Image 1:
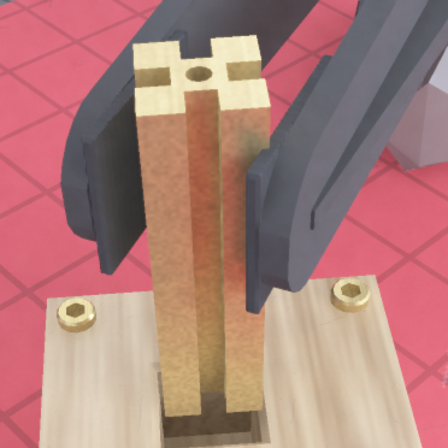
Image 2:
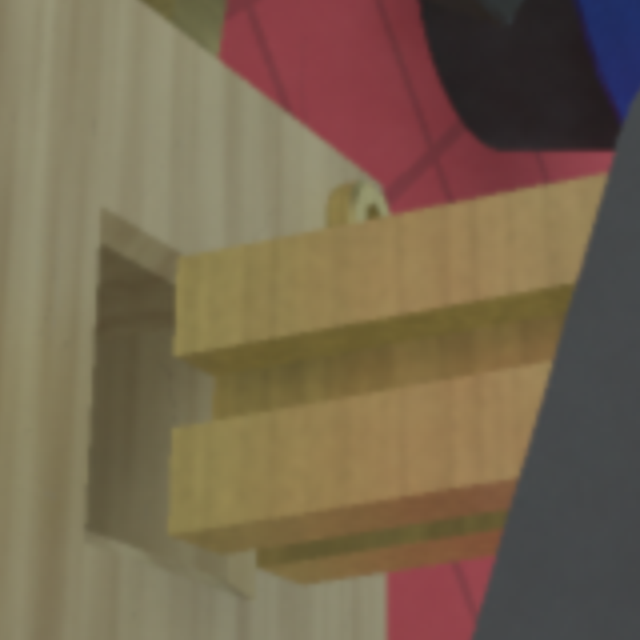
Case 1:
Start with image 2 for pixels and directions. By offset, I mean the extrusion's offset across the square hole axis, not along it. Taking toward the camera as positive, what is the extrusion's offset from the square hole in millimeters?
1.2 mm
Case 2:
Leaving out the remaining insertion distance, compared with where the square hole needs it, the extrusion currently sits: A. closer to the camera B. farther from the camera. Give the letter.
A
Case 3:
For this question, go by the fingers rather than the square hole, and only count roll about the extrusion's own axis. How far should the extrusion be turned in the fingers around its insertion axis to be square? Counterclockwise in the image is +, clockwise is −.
-27.0°
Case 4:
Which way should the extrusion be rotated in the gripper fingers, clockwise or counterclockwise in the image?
Clockwise
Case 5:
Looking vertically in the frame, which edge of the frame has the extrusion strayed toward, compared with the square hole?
The bottom edge
